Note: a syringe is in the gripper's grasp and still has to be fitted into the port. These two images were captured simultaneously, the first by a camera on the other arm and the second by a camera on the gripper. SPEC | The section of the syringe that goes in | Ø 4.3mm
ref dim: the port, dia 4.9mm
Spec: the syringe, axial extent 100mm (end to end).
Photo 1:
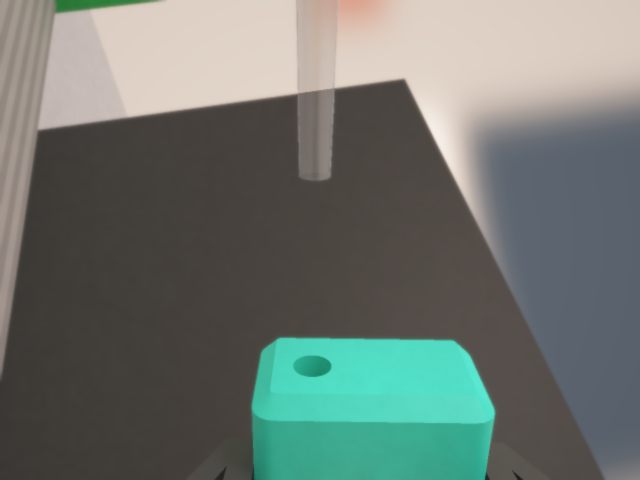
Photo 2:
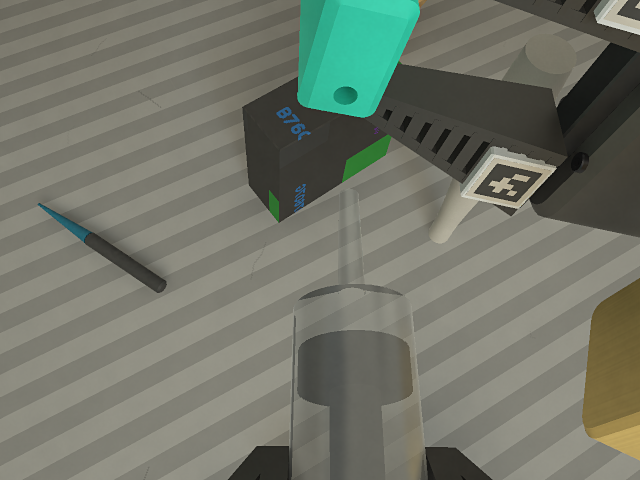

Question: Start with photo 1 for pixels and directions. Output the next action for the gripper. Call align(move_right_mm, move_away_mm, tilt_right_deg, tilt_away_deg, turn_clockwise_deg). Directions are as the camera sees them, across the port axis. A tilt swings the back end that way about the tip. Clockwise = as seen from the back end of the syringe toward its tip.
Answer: align(0.0, 0.0, 0, 0, 0)
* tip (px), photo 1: (314, 176)
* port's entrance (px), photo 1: (312, 365)
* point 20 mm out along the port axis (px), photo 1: (314, 215)
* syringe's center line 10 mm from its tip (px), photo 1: (316, 83)
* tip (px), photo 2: (348, 194)
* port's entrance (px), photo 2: (345, 95)
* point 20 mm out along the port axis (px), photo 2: (348, 174)
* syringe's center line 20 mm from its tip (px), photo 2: (351, 296)
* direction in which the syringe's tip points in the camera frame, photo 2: [0.00, -0.85, 0.53]
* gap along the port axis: 24.5 mm
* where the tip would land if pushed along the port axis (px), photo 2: (345, 95)
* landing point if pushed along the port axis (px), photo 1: (312, 365)
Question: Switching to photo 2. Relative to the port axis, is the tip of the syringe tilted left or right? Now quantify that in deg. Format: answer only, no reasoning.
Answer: 0°
